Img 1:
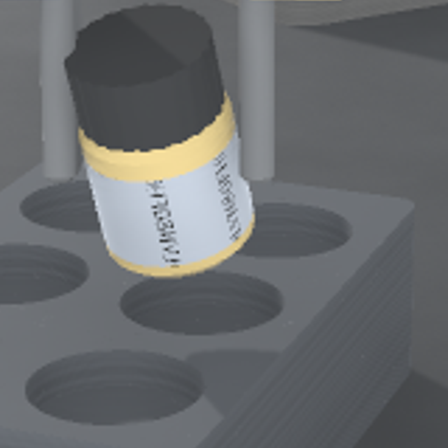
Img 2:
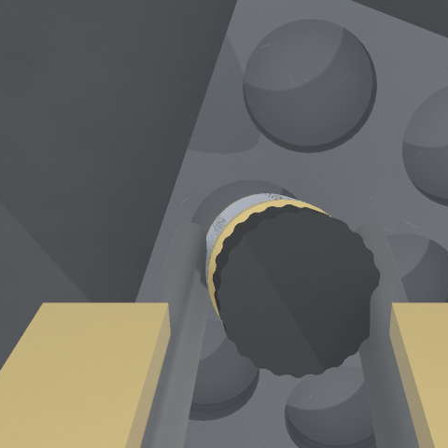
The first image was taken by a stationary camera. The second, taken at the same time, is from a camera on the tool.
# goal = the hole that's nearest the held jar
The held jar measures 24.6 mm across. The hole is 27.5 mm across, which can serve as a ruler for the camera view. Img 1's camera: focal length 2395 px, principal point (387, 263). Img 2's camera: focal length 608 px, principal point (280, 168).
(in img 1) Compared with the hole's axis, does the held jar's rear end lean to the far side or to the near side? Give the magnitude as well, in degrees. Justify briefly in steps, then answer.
If it were straight, the held jar would be seen about 69° from end-on
It's seen about 54° from end-on
Its rear end leans 69 - 54 = 15° to the near side, so its leading end points to the far side
=> 15° to the near side
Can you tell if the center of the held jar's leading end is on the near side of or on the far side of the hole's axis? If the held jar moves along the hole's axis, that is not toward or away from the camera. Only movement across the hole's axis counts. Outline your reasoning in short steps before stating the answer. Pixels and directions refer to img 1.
Img 1: leading end at (182, 238), hole at (202, 301)
Img 2: leading end at (264, 254), hole at (251, 239)
Let g be the gap along the axis, d the offset away from img 1's camera, and s the offset to the right in img 1
s ≈ -3.1 mm
In img 1 it looks 10.3 mm out along the axis: 0.92 g + 0.39 d = 10.3
In img 2 it looks 2.6 mm out along the axis: 0.39 g + 0.91 d + 0.14 s = 2.6
Solving: g = 12.0 mm, d = -1.8 mm
=> Near side
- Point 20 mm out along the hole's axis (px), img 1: (201, 188)
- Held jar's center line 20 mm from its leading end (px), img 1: (159, 138)
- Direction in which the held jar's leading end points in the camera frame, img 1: [0.13, 0.79, 0.60]
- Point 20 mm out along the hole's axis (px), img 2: (246, 280)
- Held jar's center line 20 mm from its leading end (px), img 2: (280, 271)
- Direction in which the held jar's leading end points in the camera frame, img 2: [-0.16, -0.01, 0.99]
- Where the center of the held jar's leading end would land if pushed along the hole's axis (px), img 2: (265, 231)
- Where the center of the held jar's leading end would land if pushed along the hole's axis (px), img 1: (183, 306)
